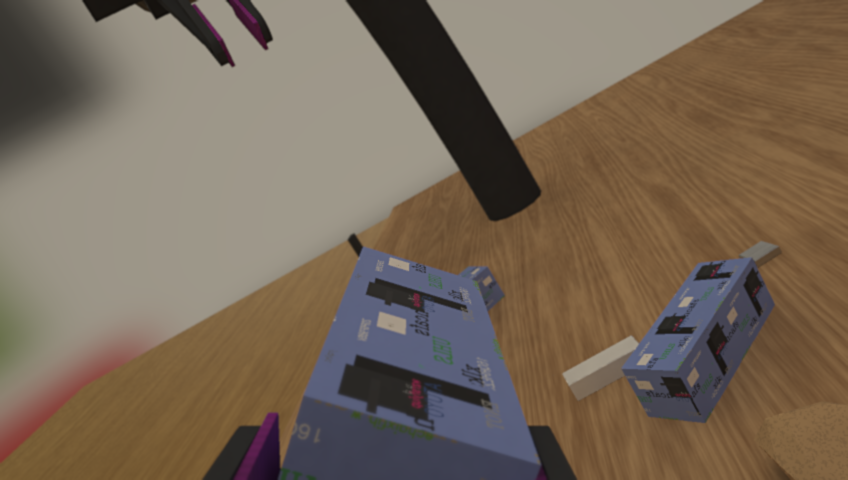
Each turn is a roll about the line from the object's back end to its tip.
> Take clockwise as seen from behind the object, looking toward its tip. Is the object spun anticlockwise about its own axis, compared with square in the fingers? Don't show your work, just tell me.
No
